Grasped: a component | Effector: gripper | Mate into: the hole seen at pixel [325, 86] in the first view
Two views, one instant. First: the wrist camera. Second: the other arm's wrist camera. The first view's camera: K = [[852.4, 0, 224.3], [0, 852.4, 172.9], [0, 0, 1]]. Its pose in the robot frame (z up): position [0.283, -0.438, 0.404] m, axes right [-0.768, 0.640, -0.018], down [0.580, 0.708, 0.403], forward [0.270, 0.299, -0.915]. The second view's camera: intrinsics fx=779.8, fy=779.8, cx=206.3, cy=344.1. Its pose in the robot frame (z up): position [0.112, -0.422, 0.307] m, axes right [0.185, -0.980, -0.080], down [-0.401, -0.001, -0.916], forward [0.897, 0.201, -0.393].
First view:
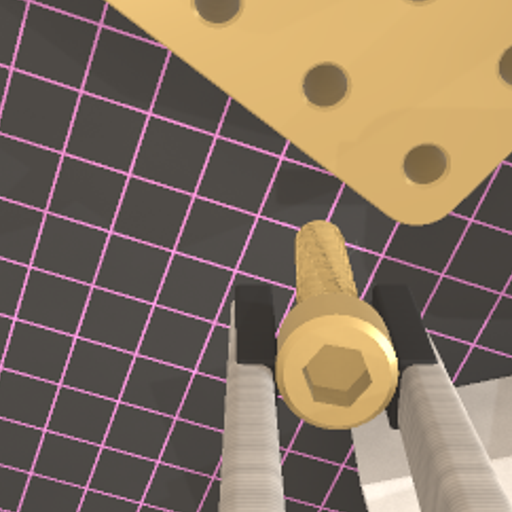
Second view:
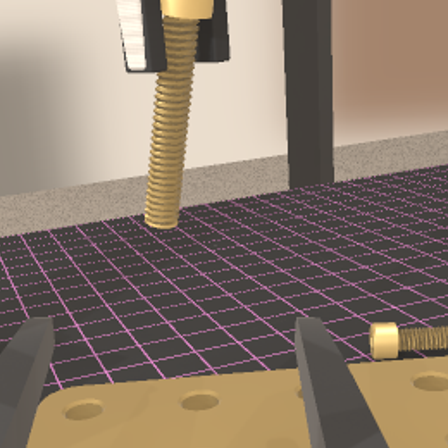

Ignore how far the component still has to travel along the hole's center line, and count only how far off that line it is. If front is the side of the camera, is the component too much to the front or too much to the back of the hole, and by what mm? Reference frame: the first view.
Too much to the back, 15 mm.
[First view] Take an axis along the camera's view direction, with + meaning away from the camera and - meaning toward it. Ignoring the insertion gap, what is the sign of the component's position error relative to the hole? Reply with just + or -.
+
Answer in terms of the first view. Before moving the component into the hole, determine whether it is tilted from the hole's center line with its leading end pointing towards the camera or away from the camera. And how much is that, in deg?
away, 14°
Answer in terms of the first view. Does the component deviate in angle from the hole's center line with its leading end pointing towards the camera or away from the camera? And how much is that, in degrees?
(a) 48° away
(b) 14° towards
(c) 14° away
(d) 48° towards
c
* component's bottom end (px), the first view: [319, 243]
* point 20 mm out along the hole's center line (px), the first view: [333, 114]
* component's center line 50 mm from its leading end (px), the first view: [331, 330]
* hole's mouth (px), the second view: [199, 400]
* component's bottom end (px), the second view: [161, 222]
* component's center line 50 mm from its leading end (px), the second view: [178, 38]
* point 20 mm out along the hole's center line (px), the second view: [193, 336]
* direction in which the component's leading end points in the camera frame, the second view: [-0.12, 0.84, 0.52]
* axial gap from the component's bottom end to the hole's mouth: 49 mm
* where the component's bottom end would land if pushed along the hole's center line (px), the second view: [177, 377]
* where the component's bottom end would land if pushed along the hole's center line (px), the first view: [303, 150]
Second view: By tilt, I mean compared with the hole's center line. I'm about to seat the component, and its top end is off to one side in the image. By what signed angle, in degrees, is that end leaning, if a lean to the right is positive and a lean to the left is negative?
11°
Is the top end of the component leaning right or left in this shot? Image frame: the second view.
Right.
